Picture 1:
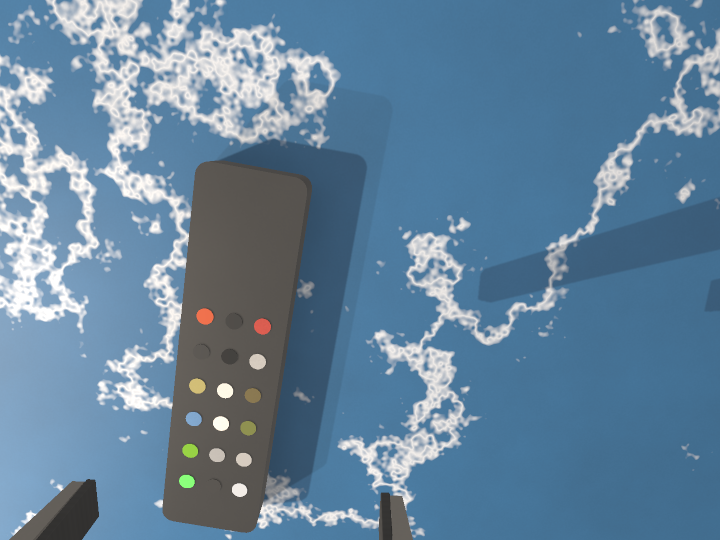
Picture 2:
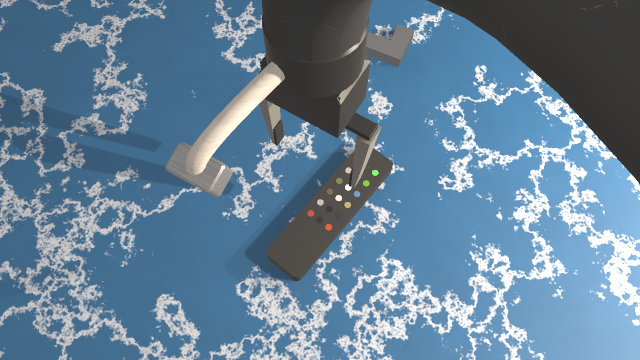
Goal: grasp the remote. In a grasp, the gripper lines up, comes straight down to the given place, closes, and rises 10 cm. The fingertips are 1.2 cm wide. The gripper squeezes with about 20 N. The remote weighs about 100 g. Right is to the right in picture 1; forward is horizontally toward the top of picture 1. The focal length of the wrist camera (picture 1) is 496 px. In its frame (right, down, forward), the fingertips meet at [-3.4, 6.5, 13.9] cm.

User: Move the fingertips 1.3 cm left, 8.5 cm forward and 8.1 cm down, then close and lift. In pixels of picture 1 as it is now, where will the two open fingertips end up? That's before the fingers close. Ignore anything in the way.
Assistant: [145, 172] and [344, 180]

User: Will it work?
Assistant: Yes
